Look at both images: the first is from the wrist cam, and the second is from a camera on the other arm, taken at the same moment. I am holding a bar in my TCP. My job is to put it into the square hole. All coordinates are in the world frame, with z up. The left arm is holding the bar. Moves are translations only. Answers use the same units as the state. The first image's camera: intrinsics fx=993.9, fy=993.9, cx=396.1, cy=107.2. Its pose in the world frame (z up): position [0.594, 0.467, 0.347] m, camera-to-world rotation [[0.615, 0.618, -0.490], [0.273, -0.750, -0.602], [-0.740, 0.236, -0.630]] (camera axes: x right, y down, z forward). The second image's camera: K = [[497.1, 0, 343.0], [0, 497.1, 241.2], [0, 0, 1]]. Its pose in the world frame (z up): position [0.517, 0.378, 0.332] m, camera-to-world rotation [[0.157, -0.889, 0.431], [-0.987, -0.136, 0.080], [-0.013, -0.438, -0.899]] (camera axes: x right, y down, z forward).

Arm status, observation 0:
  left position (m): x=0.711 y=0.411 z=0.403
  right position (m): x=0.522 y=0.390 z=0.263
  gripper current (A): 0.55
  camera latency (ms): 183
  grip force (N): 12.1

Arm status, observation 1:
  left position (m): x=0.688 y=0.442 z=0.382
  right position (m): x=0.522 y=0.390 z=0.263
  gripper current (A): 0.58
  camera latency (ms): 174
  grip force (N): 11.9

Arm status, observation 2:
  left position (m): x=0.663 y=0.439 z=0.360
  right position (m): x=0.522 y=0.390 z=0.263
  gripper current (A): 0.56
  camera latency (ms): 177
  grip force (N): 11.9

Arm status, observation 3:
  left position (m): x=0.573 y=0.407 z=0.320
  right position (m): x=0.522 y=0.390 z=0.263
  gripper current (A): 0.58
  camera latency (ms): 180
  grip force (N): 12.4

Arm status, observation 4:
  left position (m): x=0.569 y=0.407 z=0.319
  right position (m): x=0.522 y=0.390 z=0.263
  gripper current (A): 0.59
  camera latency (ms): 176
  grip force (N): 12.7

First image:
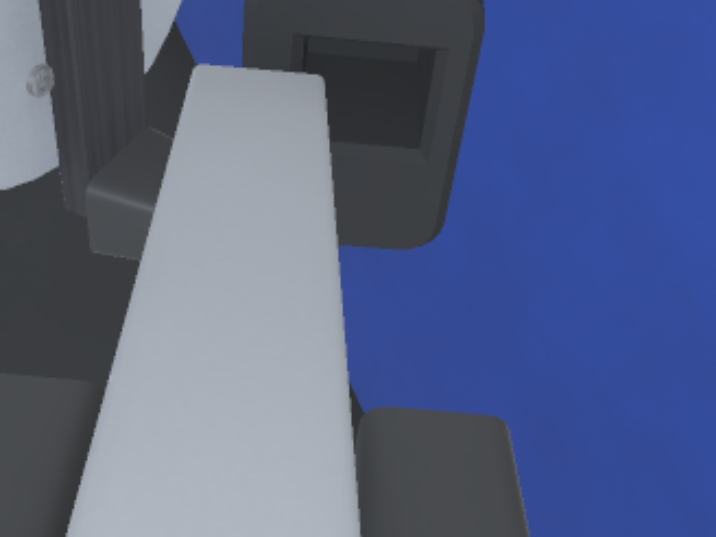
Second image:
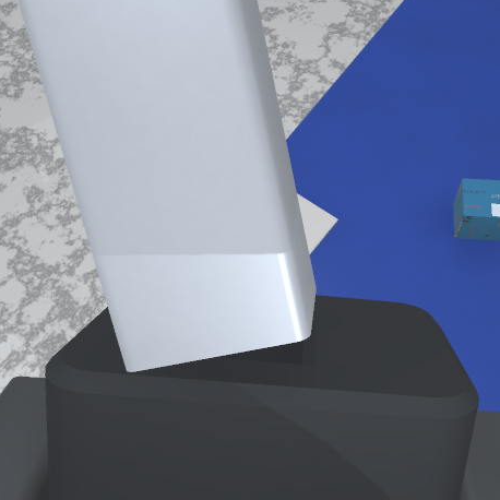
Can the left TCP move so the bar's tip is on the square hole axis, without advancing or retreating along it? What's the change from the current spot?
x=0.008 y=0.003 z=-0.009

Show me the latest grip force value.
12.7 N

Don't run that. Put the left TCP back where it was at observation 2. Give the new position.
x=0.663 y=0.439 z=0.360
